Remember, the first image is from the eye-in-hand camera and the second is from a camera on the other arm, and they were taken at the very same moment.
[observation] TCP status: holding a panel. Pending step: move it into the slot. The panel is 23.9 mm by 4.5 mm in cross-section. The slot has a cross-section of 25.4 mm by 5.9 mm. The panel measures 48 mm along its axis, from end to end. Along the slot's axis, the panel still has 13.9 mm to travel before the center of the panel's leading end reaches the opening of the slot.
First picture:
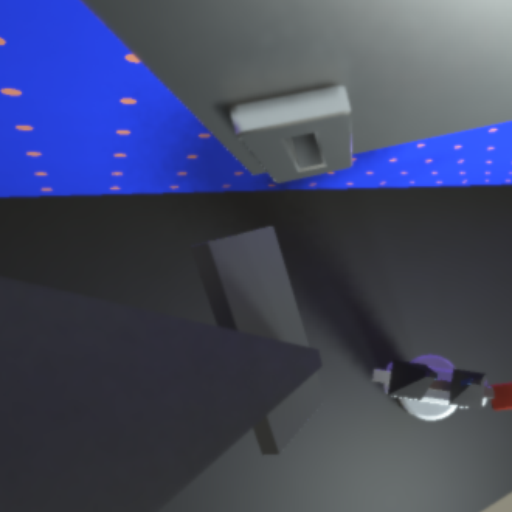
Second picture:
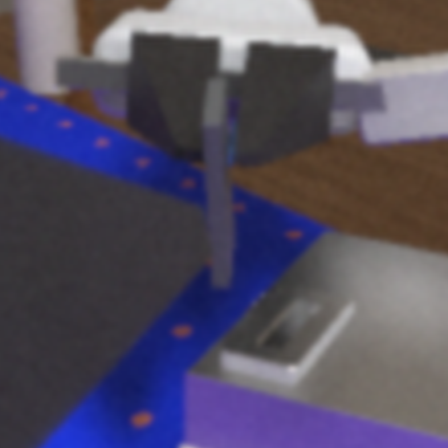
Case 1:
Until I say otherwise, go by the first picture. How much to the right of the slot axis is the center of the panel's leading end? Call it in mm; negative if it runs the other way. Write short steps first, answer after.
Leading end at (235, 234), slot at (306, 154)
Gap along the axis ≈ 13.9 mm
Pushed straight in, it lands at (219, 173)
Its miss has a component of 89.6 px to the left
Scale that way ≈ 4.65 px/mm
Offset = 89.6 / 4.65 = 19.3 mm
Answer: -19.3

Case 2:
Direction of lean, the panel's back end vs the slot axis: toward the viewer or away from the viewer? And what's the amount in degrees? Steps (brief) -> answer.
If it were straight, the panel would be seen about 81° from end-on
It's seen about 90° from end-on
Its back end leans 90 - 81 = 9° away from the viewer, so its leading end points toward the viewer
Answer: away, 9°

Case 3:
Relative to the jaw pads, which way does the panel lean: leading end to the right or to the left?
right

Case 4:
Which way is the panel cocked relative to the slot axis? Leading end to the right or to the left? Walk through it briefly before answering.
Leading end at (235, 234)
30 mm back along its center line: (275, 358)
If it were straight, that would be at (270, 364)
The difference has a component of 4.3 px to the right
At about 4.52 px/mm, that's 4.3 / 4.52 = 1.0 mm
Its back end leans asin(1.0 / 30) = 2° that way, so its leading end points to the left
Answer: left

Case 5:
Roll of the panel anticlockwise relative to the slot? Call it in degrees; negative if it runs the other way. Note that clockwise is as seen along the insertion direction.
24
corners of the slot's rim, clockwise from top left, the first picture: (284, 139), (314, 133), (323, 166), (300, 171)
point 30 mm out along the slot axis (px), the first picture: (339, 284)
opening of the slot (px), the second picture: (289, 322)
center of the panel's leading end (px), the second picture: (223, 260)
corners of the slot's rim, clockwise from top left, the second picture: (298, 299), (318, 303), (280, 347), (258, 342)
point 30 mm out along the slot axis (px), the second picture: (293, 218)
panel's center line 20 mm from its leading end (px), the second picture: (220, 196)
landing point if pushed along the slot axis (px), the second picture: (223, 307)

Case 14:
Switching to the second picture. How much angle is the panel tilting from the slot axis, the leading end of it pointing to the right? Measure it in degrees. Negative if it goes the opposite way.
3

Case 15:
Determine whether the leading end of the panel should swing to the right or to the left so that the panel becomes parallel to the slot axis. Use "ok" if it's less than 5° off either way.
ok

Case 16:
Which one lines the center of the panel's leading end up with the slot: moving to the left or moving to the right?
right
